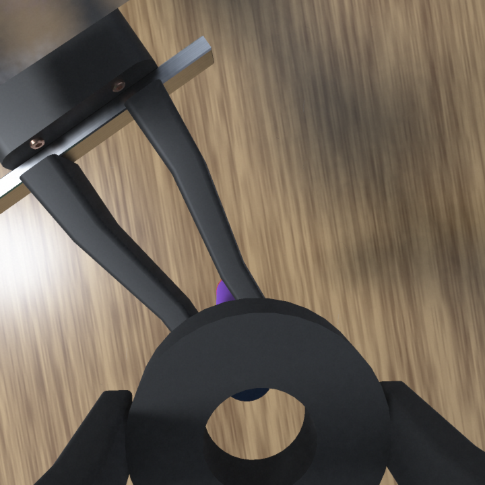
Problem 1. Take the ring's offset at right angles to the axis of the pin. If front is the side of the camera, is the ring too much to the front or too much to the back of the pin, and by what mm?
Too much to the back, 2 mm.

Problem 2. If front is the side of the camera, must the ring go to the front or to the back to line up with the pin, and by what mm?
To the front, 2 mm.
